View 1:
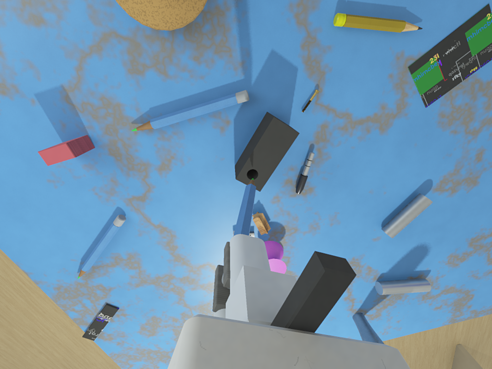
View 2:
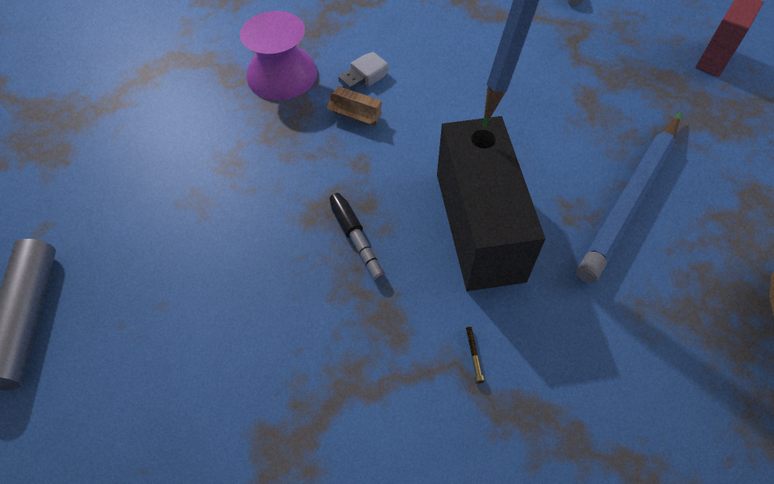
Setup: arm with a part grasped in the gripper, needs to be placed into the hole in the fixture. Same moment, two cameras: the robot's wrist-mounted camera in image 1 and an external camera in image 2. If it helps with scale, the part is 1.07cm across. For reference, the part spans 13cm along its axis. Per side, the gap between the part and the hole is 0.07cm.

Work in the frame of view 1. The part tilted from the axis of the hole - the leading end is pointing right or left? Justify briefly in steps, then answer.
Leading end at (252, 178)
50 mm back along its center line: (248, 202)
If it were straight, that would be at (258, 203)
The difference has a component of 10.5 px left
At about 1.24 px/mm, that's 10.5 / 1.24 = 8.5 mm
Its back end leans asin(8.5 / 50) = 10° that way, so its leading end points right
=> Right
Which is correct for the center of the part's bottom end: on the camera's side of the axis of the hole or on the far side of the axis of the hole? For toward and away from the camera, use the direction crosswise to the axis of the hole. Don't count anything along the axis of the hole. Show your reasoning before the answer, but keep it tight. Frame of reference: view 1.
View 1: leading end at (252, 178), hole at (252, 174)
View 2: leading end at (484, 126), hole at (483, 139)
Let g be the gap along the axis, d the offset away from view 1's camera, and s the offset to the right in view 1
s ≈ -0.7 mm
In view 1 it looks 4.1 mm out along the axis: 0.39 g + 0.92 d = 4.1
In view 2 it looks 6.0 mm out along the axis: 0.67 g + 0.29 d - 0.68 s = 6.0
Solving: g = 7.7 mm, d = 1.2 mm
=> Far side
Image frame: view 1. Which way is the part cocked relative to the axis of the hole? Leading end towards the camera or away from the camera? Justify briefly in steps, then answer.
Leading end at (252, 178)
50 mm back along its center line: (248, 202)
If it were straight, that would be at (258, 203)
The difference has a component of 2.5 px towards the camera
At about 1.07 px/mm, that's 2.5 / 1.07 = 2.3 mm
Its back end leans asin(2.3 / 50) = 3° that way, so its leading end points away from the camera
=> Away
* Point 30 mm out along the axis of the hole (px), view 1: (255, 186)
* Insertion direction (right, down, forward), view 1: [-0.07, -0.42, 0.91]
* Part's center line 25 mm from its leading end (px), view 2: (498, 82)
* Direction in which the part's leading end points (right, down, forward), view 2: [-0.12, 0.61, 0.78]
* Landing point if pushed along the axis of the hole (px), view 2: (482, 136)
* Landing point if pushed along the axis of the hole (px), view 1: (252, 175)
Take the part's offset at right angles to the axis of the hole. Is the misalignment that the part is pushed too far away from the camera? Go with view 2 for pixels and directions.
Yes
